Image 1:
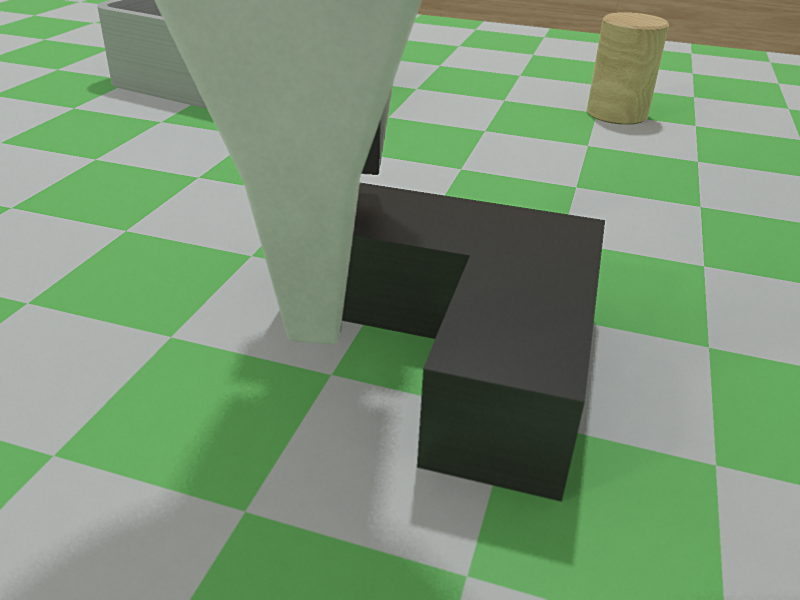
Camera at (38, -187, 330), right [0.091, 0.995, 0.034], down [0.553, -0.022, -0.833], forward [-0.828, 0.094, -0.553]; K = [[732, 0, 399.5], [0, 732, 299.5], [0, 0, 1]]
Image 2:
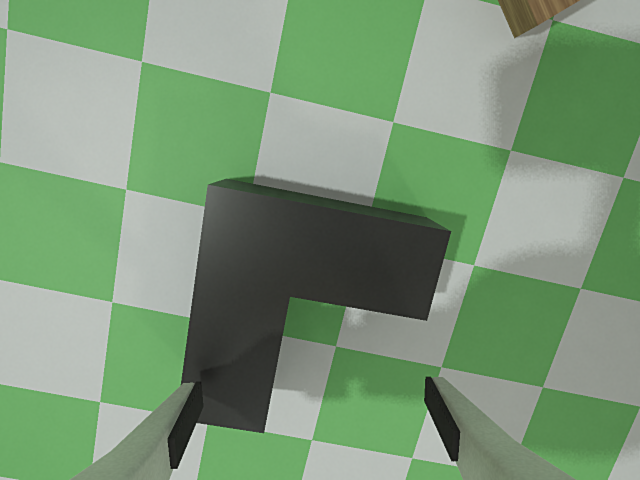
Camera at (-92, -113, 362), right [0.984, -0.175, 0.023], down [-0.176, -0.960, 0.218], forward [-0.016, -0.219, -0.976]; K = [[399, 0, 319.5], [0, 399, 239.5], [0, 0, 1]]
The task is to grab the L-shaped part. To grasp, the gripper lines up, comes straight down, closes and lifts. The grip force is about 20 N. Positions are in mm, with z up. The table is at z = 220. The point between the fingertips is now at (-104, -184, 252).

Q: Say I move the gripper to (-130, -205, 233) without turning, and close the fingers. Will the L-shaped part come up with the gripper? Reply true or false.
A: false

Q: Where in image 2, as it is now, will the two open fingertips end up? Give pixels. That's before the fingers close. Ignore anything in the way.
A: (161, 425) and (347, 421)

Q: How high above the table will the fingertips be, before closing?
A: 13 mm

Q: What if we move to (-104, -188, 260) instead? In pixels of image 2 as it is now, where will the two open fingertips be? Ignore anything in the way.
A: (198, 423) and (434, 417)

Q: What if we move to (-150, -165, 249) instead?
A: (43, 358) and (267, 353)
